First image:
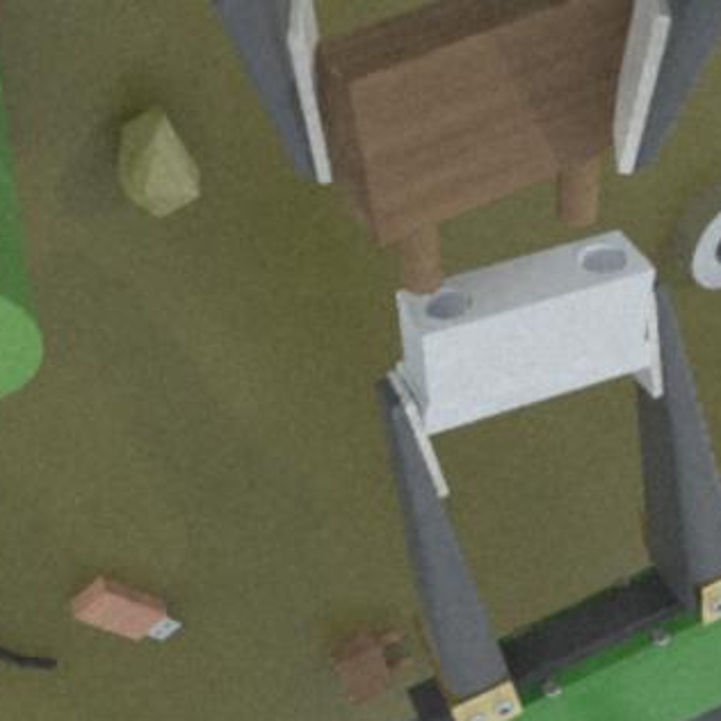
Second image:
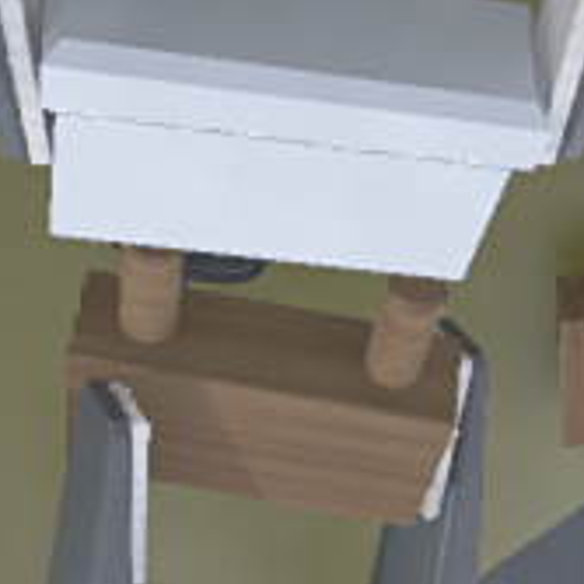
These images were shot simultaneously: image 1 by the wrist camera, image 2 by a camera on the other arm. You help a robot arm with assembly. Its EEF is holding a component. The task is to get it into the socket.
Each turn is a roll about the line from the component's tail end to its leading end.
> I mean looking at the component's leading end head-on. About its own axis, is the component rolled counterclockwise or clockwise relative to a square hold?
Clockwise
